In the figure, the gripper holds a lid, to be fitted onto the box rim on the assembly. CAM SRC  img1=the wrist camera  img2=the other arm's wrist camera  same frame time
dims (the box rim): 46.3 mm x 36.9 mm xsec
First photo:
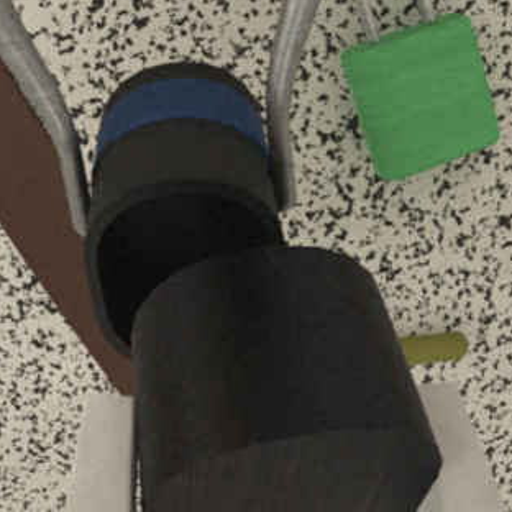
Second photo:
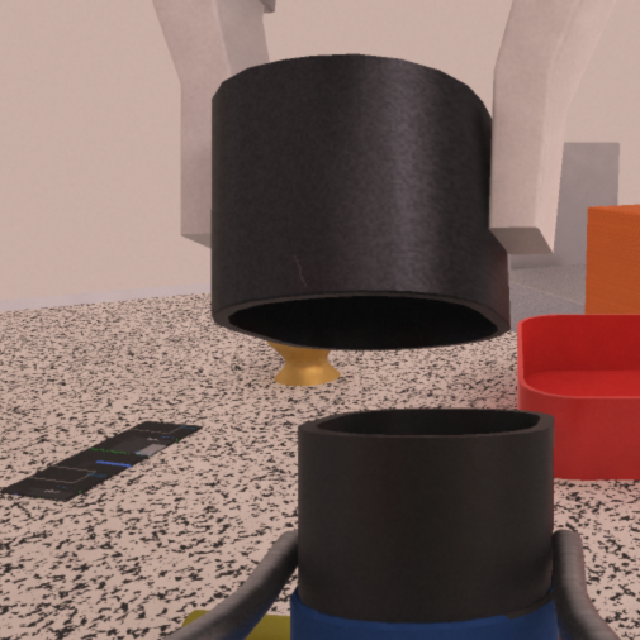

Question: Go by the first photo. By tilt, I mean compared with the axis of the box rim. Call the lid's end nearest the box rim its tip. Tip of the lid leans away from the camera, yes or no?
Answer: No

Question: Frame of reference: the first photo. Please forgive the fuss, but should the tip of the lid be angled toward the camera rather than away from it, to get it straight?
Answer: No

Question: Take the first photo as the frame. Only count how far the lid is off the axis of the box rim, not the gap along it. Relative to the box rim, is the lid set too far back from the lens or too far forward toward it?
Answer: Too far back from the lens, 4 mm.

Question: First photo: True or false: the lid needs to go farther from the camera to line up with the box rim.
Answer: False

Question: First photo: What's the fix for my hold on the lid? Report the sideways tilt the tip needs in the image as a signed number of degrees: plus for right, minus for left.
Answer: 4°

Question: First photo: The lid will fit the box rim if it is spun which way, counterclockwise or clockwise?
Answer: counterclockwise

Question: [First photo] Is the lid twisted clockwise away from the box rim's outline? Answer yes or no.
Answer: Yes

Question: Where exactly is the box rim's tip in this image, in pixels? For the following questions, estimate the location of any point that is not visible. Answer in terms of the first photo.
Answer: (188, 285)

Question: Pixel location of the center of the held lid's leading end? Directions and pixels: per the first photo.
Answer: (255, 351)

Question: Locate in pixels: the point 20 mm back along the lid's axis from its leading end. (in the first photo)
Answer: (275, 449)

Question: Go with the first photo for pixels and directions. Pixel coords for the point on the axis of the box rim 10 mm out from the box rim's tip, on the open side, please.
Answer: (189, 321)

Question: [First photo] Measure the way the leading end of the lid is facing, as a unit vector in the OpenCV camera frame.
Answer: [-0.07, -0.53, 0.84]

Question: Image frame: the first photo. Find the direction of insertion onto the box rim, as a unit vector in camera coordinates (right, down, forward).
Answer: [0.01, -0.41, 0.91]

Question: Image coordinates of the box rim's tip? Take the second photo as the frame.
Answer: (435, 419)

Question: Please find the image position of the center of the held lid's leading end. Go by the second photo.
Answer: (373, 327)

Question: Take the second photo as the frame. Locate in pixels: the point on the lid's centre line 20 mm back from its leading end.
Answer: (371, 208)

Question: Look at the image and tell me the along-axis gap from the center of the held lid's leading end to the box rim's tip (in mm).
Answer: 14

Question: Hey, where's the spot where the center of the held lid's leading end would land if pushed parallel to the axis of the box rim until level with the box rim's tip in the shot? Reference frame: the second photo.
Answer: (373, 416)

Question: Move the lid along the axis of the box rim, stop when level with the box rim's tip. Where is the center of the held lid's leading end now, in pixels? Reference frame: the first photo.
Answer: (248, 298)

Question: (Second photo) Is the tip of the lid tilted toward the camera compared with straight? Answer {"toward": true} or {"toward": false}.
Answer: {"toward": true}

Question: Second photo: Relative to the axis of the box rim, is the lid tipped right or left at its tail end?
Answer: Left

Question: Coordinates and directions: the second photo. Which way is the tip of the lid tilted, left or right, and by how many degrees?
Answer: Right, 2 degrees

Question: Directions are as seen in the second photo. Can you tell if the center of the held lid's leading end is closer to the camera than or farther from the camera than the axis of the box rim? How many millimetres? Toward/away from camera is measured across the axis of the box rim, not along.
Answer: 7 mm farther
